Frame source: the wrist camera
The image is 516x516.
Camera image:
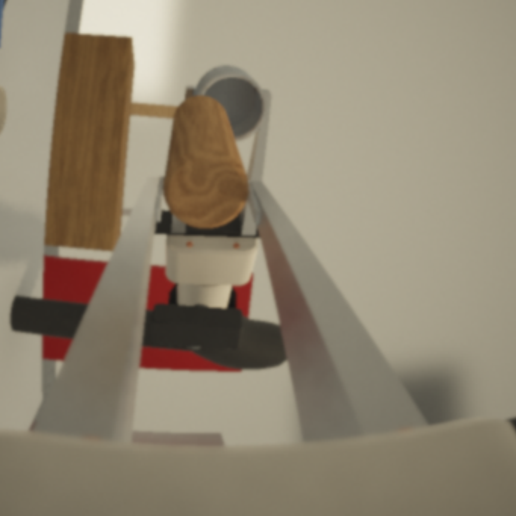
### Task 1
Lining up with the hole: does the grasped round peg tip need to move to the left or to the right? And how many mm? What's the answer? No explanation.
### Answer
right, 16.7 mm

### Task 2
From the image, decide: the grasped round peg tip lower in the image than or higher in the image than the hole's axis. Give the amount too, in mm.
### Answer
lower, 7.4 mm
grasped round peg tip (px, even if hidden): (200, 121)
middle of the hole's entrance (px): (231, 108)
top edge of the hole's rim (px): (232, 77)
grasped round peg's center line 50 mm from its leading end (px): (202, 150)
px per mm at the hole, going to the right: 1.9
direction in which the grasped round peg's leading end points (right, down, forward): [0.02, -0.39, 0.92]
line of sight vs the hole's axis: 14.0°

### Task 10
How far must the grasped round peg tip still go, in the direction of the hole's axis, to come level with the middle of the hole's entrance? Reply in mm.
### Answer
Can't tell exactly when looking along the axis: about 0 to 18 mm. A look from the side would help.
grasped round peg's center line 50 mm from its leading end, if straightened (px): (203, 150)
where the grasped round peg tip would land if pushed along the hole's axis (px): (200, 121)
